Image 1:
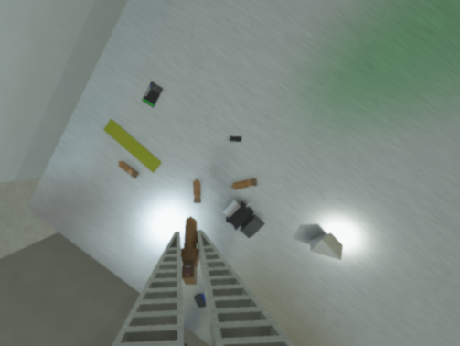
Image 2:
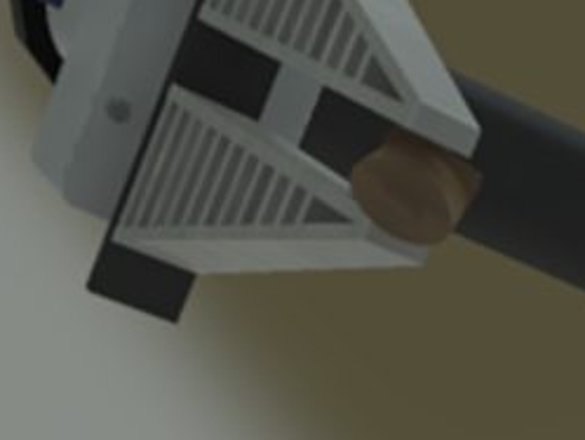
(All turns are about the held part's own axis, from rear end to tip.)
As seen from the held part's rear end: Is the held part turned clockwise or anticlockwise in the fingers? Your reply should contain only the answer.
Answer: anticlockwise
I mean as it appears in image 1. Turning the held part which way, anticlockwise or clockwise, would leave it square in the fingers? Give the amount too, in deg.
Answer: clockwise, 10°
